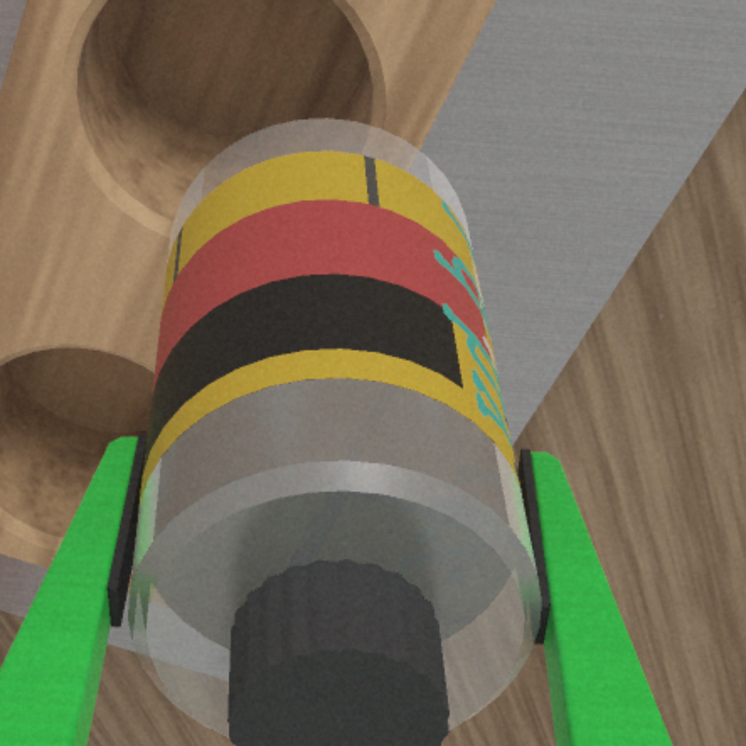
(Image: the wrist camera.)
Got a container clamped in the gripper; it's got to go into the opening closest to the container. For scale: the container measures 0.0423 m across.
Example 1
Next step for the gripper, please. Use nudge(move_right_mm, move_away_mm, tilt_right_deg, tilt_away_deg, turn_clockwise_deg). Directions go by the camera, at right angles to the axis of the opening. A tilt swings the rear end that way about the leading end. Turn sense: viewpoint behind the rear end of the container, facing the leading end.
nudge(-16.5, -7.3, -3, 0, 0)
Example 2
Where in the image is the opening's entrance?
(223,106)
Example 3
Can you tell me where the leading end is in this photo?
(319,251)
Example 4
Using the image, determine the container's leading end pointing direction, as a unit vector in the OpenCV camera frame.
[0.00, -0.64, 0.76]
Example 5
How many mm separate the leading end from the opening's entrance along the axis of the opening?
26.8 mm
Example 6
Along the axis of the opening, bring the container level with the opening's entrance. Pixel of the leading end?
(324,164)
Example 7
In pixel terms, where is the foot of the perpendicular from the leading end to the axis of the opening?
(207,190)
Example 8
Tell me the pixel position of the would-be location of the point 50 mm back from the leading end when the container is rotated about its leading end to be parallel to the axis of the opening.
(305,471)
